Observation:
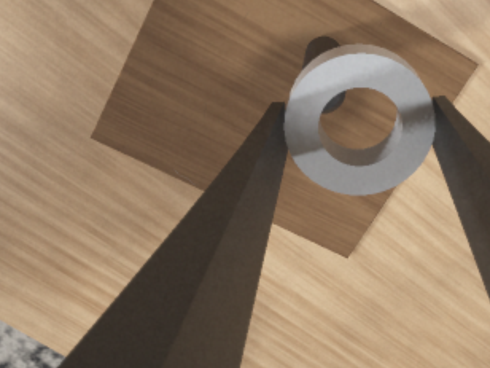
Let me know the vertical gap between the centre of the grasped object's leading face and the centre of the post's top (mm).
0.2 mm
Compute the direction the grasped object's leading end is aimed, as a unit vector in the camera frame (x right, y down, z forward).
[-0.06, -0.34, 0.94]
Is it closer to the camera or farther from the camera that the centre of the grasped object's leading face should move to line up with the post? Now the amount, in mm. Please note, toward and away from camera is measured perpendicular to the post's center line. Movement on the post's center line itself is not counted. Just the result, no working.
Closer, 6.4 mm
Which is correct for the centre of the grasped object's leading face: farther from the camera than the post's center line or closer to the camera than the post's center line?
Farther
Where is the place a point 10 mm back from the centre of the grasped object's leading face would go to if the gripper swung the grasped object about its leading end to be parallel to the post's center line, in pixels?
(360, 125)
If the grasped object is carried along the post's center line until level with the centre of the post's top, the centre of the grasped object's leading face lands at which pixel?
(358, 112)
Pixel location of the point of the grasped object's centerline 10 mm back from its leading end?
(360, 125)
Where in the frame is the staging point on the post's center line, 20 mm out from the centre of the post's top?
(320, 117)
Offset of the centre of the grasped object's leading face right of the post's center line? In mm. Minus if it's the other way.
+9.9
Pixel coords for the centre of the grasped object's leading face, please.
(358, 113)
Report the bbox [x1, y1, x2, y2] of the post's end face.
[303, 75, 339, 110]
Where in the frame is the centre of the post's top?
(321, 93)
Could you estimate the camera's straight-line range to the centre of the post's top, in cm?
14.6 cm
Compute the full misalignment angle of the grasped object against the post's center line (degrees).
0 degrees
